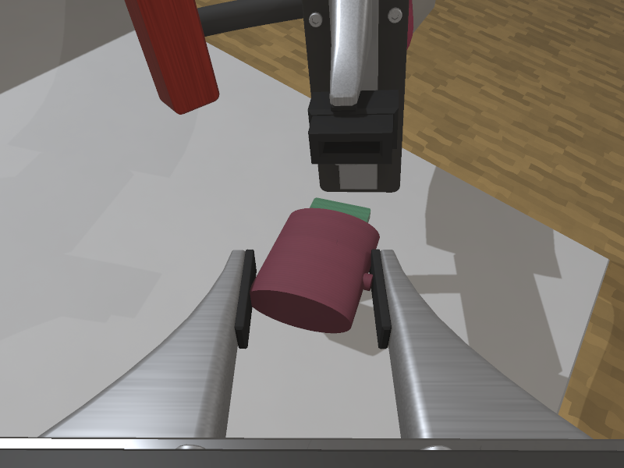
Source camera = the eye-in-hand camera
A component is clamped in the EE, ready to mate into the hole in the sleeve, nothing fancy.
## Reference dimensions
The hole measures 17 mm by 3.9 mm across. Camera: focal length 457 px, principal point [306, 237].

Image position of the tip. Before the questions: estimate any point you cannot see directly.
[342, 206]

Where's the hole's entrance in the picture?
[350, 149]

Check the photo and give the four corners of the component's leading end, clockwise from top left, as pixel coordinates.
[316, 197], [369, 208], [369, 215], [316, 204]

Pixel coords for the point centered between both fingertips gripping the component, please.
[312, 259]

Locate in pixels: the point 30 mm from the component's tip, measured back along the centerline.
[307, 287]

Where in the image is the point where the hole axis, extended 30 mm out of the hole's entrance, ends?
[341, 215]

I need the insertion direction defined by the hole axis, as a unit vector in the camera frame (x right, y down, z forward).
[0.14, -0.69, 0.71]

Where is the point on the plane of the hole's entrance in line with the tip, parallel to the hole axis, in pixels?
[348, 166]

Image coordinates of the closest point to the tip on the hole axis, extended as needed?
[344, 188]

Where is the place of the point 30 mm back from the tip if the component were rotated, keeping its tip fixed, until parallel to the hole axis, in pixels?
[330, 290]

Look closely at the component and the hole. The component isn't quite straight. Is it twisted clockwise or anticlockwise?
clockwise

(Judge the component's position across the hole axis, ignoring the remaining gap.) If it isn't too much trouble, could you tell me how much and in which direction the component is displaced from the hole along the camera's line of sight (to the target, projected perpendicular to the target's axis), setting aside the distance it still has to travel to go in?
6.1 mm away from the camera

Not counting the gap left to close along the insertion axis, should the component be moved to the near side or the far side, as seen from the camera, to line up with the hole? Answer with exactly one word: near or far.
near

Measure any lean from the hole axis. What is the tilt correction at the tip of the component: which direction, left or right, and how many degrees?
Left, 10.3°

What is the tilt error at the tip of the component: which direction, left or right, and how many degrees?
Right, 10.3°
